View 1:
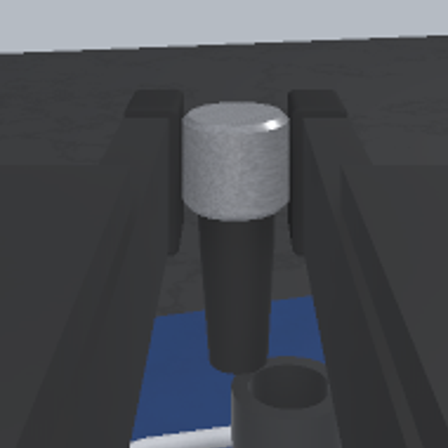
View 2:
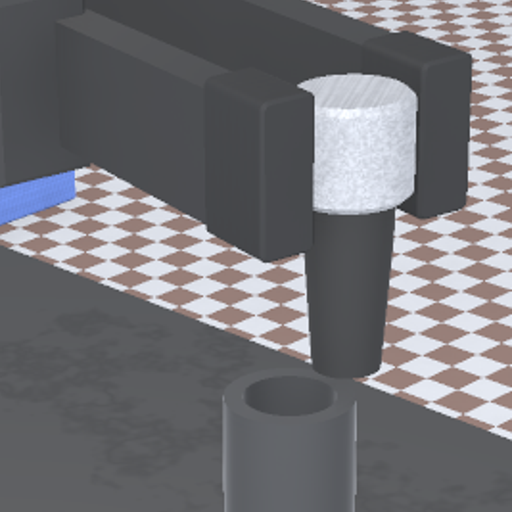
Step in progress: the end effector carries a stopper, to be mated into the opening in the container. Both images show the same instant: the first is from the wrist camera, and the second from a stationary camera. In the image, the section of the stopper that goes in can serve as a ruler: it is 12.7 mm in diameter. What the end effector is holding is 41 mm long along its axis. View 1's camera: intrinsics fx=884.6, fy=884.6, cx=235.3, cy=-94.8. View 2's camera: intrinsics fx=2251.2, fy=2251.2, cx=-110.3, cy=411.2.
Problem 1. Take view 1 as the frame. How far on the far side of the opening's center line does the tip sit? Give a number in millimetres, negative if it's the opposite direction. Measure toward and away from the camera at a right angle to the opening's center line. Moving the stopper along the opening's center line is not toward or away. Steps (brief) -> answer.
View 1: tip at x=238, y=358, opening at x=289, y=386
View 2: tip at x=346, y=364, opening at x=289, y=395
Let g be the gap along the axis, d the offset away from view 1's camera, and s the offset to the right in view 1
s ≈ -8.4 mm
In view 1 it looks 3.9 mm out along the axis: 0.88 g + 0.48 d + 0.01 s = 3.9
In view 2 it looks 4.5 mm out along the axis: 0.9 g - 0.36 d - 0.24 s = 4.5
Solving: g = 3.5 mm, d = 1.9 mm
Final answer: 1.9
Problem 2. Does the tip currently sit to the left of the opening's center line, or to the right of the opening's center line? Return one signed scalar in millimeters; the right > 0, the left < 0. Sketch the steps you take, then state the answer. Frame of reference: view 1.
Tip at x=238, y=358, opening at x=289, y=386
Gap along the axis ≈ 3.5 mm
Pushed straight in, it lands at x=238, y=379
Its miss has a component of 50.5 px to the left
Scale that way ≈ 6.01 px/mm
Offset = 50.5 / 6.01 = 8.4 mm
Final answer: -8.4
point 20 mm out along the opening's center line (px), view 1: x=288, y=265
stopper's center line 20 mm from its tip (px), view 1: x=236, y=239
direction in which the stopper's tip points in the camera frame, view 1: [0.01, 1.00, 0.01]
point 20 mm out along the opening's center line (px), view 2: x=290, y=268
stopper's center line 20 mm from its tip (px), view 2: x=348, y=235
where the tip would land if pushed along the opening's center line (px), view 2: x=345, y=386
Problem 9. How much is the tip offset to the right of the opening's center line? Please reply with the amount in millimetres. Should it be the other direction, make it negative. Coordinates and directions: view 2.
8.0
